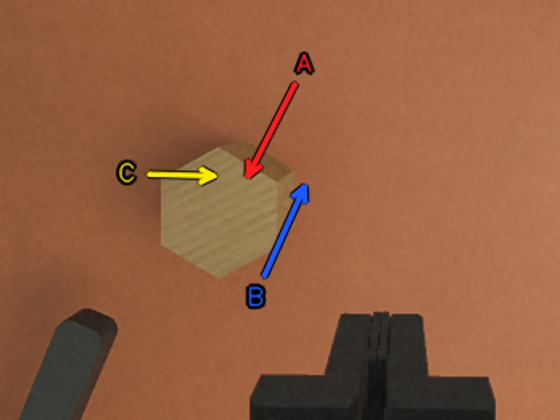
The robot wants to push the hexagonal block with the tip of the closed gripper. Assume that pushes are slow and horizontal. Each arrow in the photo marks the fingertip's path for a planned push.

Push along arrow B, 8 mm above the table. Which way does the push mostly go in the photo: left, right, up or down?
up

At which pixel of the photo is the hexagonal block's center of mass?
(232, 204)

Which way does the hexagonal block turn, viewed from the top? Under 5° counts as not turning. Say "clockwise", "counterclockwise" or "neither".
counterclockwise
